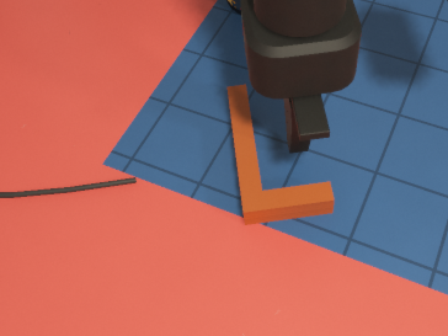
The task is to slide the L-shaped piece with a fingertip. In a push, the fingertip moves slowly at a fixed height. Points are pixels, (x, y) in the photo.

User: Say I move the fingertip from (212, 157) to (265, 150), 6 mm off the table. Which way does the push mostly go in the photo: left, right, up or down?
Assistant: right

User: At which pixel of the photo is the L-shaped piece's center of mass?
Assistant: (260, 165)

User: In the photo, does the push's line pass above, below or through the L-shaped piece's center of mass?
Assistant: Above it

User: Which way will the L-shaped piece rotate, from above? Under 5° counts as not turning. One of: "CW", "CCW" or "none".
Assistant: CW
